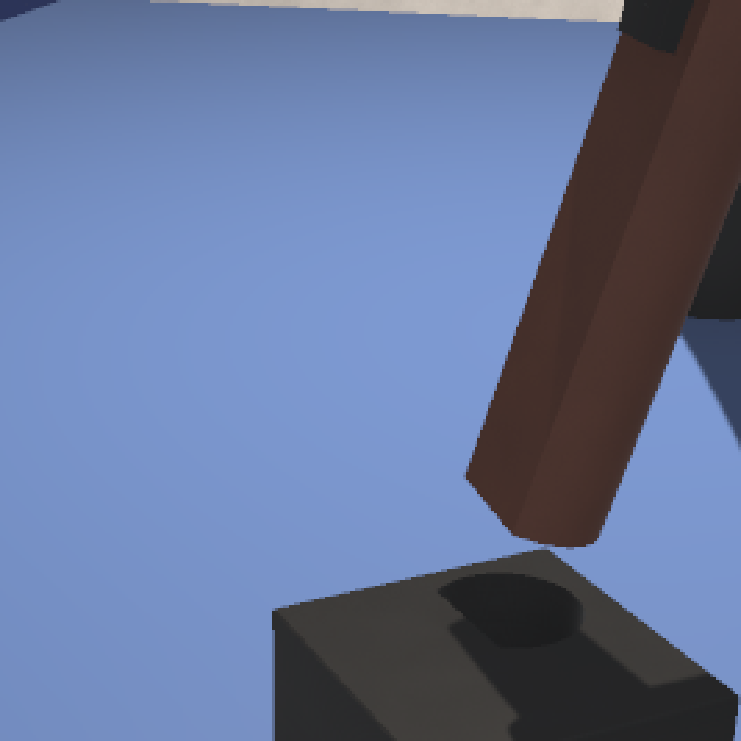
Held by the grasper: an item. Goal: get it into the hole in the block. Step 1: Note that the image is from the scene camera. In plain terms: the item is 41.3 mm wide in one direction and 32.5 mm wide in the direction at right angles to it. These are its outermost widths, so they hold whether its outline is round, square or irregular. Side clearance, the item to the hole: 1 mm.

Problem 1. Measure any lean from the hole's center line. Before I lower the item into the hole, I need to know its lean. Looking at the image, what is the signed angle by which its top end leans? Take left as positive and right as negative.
-15°
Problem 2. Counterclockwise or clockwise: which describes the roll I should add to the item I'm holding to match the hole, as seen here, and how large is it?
Counterclockwise, 8°.
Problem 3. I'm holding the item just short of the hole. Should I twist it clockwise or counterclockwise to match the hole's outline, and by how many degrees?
Counterclockwise, 8 degrees.
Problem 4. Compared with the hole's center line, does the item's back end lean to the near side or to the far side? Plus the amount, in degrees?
4 degrees to the far side
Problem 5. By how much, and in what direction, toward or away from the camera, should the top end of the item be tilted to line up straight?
4° toward the camera
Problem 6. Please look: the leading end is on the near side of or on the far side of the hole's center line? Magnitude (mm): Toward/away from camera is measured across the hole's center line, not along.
5.3 mm to the near side
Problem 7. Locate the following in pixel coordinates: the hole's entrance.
(506, 609)
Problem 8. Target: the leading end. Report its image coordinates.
(526, 509)
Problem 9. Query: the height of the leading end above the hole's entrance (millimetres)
34.4
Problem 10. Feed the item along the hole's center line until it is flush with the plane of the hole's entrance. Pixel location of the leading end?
(519, 619)
